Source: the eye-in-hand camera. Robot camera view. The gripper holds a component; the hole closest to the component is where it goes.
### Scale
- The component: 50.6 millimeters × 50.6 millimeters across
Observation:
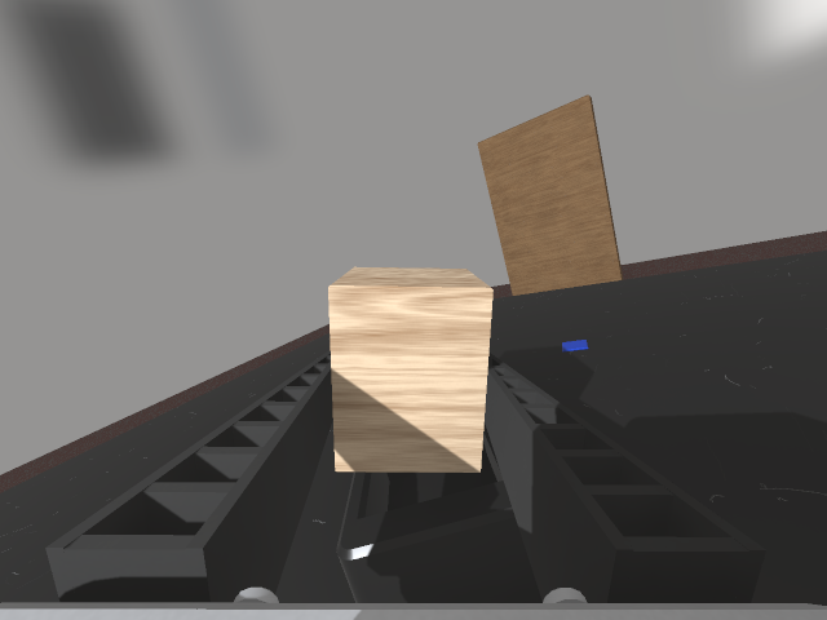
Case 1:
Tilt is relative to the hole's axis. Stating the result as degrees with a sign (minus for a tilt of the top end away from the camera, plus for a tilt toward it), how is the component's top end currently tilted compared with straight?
+5°

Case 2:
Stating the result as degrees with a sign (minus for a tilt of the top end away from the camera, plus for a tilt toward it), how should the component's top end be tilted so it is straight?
-5°

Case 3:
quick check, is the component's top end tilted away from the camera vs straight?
no

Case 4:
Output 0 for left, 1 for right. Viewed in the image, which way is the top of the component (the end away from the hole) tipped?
1

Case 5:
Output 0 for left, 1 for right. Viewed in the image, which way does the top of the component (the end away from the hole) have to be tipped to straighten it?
0

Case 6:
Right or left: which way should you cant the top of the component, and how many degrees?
Left, 16 degrees

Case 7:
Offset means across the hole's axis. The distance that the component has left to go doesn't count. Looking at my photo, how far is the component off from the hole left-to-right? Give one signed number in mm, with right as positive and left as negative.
-5.4 mm

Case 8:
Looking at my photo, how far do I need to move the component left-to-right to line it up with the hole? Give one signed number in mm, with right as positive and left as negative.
+5.4 mm
